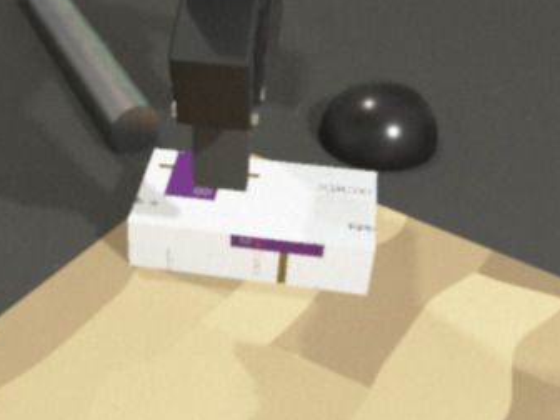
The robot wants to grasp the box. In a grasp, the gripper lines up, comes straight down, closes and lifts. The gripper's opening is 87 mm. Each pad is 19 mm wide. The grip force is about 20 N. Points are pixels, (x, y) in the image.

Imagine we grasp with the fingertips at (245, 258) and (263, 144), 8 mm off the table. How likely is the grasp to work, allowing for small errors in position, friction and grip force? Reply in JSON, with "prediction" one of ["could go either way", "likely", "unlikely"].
{"prediction": "unlikely"}
